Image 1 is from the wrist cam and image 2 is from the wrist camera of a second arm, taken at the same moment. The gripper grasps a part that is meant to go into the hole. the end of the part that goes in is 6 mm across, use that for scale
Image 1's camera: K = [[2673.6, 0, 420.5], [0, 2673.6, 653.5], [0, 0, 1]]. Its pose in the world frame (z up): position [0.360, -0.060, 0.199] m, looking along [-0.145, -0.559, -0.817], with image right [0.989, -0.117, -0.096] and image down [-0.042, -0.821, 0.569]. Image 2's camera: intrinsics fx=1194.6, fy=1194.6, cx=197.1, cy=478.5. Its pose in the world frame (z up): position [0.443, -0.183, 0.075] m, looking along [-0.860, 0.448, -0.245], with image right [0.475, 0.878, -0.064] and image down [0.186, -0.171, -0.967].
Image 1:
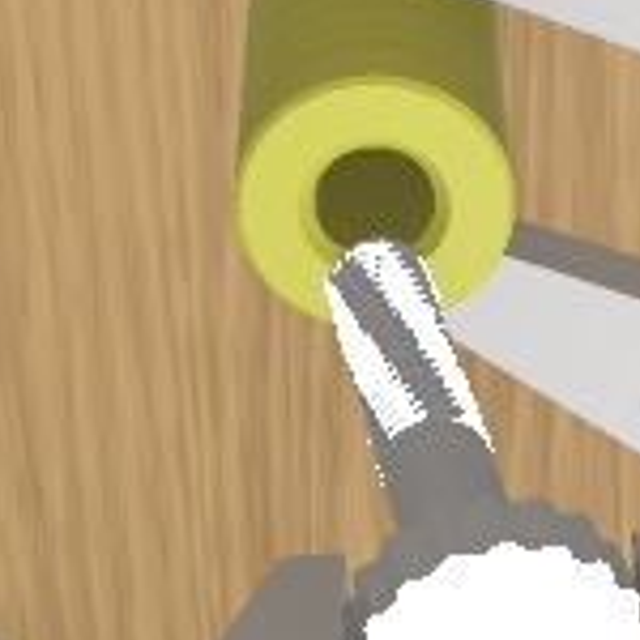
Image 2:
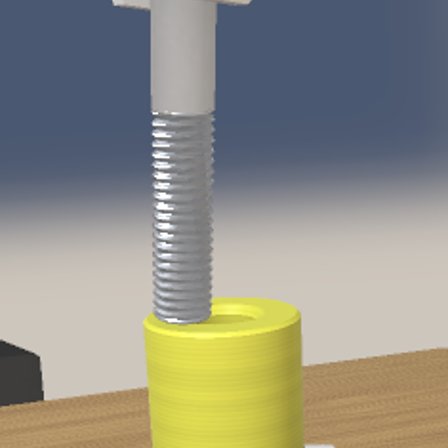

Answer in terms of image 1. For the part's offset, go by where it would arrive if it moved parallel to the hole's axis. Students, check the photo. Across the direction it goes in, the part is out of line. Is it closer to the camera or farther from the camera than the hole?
Farther
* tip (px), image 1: [377, 280]
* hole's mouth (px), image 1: [374, 209]
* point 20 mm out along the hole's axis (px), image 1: [376, 394]
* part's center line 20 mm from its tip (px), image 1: [436, 465]
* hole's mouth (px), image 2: [221, 313]
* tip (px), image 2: [182, 314]
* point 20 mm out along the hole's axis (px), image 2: [211, 107]
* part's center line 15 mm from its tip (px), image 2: [182, 163]
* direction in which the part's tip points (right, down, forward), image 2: [-0.01, 0.88, 0.48]
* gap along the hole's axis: 0.0006 m
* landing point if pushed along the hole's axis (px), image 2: [182, 320]
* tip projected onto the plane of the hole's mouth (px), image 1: [377, 275]
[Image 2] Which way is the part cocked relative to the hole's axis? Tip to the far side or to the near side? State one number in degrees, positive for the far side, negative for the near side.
8
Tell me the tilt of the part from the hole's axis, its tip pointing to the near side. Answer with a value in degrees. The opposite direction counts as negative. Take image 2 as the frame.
-8
